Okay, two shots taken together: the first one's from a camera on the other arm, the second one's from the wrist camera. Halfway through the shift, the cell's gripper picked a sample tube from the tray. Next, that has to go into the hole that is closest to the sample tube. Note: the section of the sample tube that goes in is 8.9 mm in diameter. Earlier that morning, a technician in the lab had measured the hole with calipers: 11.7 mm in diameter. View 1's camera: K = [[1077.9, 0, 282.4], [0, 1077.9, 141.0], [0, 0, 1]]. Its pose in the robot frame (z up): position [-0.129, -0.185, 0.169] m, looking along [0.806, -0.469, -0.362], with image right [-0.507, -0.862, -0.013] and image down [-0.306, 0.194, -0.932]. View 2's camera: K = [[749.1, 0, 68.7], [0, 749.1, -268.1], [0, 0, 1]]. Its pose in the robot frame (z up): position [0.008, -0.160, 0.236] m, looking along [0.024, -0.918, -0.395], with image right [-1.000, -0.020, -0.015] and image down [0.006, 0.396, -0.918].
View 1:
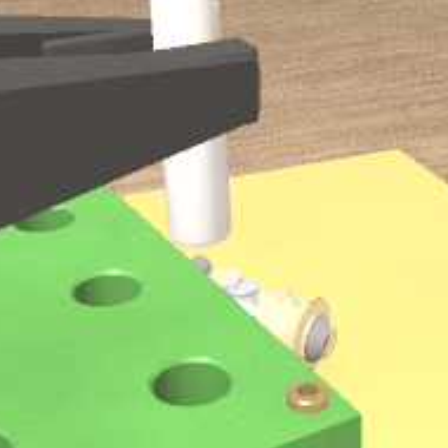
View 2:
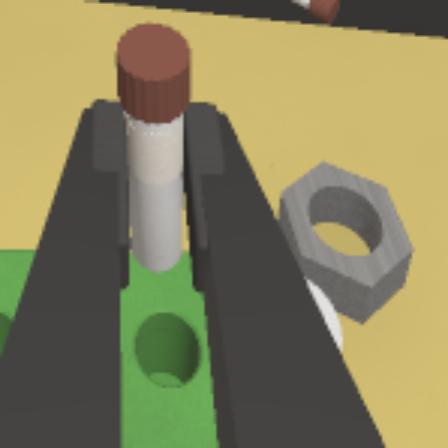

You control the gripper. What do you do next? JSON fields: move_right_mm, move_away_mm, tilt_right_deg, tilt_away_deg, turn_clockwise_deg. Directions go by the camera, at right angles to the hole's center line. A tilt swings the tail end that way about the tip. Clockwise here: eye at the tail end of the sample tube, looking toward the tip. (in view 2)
{"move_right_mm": 2.8, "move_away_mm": -3.2, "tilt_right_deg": 2, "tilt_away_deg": 1, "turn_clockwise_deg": 0}
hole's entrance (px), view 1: (191, 380)
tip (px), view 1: (200, 235)
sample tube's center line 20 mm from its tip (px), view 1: (191, 101)
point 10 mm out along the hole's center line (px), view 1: (188, 321)
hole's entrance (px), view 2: (167, 345)
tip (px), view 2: (156, 247)
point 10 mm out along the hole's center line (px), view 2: (169, 311)
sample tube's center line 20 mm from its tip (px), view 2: (155, 169)
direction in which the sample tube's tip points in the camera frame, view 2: [0.06, 0.92, 0.40]
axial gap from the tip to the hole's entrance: 21.8 mm
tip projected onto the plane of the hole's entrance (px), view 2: (152, 323)
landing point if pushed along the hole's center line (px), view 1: (206, 366)
